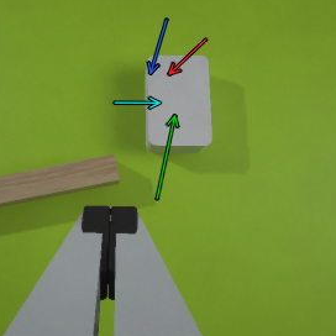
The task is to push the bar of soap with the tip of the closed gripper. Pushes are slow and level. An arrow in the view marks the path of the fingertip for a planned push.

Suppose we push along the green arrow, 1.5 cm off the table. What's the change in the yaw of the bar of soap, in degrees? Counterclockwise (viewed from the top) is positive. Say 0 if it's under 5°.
0
